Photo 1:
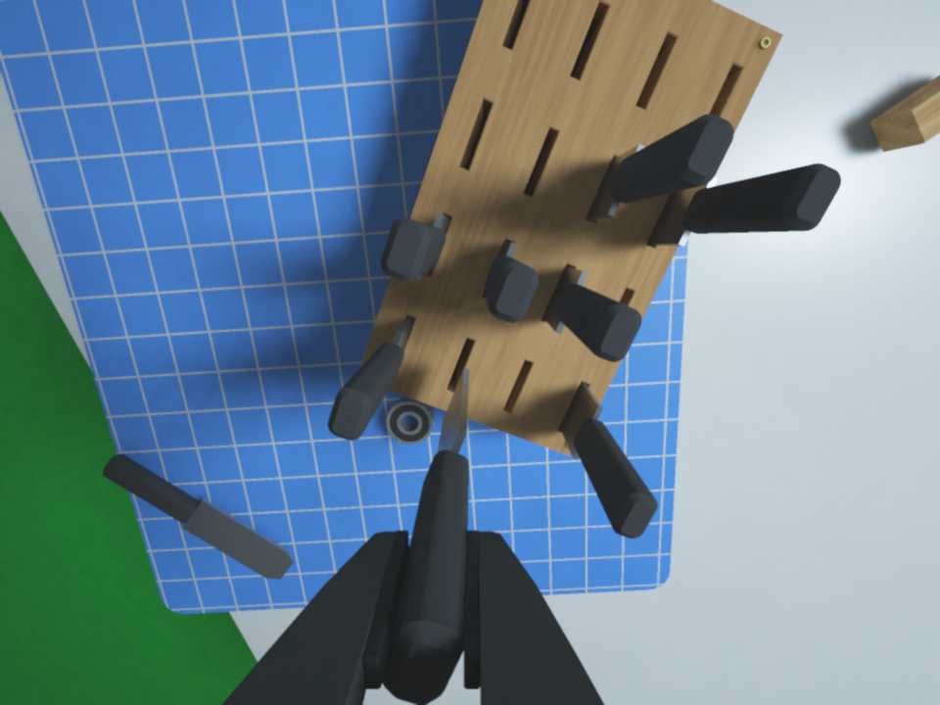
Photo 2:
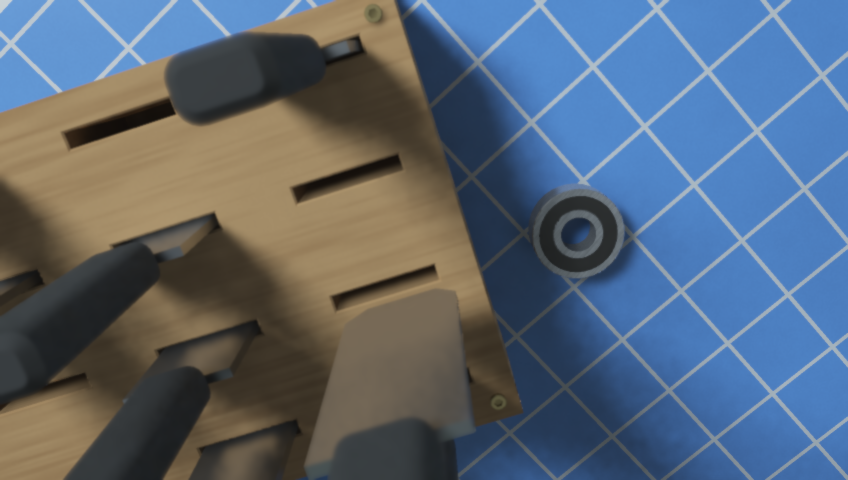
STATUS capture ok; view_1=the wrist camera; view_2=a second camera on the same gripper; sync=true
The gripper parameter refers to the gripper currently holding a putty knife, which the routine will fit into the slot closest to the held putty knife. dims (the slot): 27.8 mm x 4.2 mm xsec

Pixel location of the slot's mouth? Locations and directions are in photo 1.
(460, 365)
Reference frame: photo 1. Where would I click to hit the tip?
(456, 389)
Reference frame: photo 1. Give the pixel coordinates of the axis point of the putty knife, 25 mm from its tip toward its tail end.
(453, 411)
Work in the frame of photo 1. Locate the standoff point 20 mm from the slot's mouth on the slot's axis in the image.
(458, 379)
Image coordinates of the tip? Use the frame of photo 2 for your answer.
(402, 300)
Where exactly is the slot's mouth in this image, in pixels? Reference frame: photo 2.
(385, 288)
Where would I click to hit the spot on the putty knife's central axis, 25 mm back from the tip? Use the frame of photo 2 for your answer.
(398, 339)
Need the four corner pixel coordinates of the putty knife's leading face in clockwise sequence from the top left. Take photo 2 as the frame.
(367, 308), (435, 288), (437, 292), (369, 313)
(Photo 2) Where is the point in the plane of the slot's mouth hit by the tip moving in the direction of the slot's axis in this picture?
(403, 278)
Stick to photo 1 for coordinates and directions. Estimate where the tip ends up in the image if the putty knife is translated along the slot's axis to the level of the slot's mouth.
(458, 376)
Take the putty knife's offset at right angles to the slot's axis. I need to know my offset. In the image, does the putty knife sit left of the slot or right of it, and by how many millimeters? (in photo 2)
Right of it, 4.4 mm
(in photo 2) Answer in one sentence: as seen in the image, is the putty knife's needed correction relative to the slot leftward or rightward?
Its needed correction is leftward.
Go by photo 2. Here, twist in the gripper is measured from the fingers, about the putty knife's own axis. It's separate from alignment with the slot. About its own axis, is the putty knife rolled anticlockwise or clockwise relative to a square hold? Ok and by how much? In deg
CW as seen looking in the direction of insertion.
clockwise, 21 degrees
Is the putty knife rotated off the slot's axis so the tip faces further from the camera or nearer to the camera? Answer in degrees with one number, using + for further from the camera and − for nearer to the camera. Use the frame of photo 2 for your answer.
0
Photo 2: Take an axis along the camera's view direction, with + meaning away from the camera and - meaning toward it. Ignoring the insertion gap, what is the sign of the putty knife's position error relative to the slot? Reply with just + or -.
-
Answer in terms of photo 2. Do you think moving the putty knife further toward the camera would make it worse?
Yes
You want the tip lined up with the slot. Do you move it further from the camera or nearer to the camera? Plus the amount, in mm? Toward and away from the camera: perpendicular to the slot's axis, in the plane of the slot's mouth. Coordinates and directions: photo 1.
nearer, 5.4 mm
